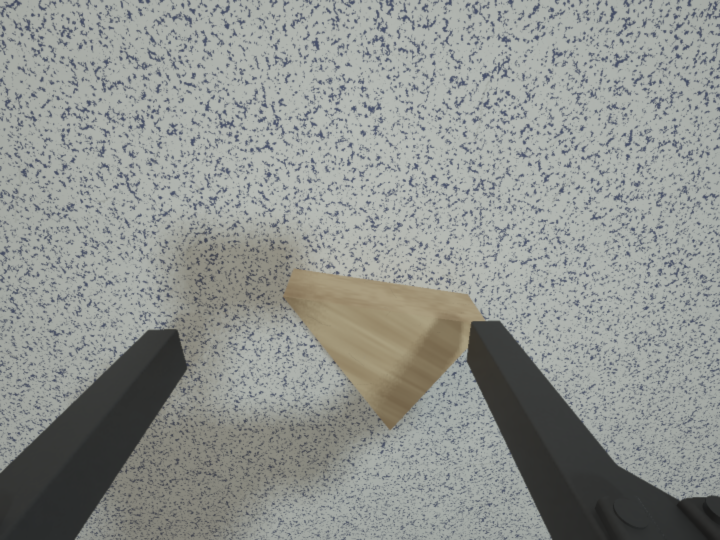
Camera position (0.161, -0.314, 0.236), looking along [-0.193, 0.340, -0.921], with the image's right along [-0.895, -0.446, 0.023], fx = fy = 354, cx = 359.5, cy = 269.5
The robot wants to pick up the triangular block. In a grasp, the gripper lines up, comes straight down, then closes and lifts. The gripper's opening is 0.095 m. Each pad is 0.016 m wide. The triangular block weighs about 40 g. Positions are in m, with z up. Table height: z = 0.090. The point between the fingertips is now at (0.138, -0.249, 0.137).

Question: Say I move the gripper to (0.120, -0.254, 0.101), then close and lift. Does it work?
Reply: Yes.
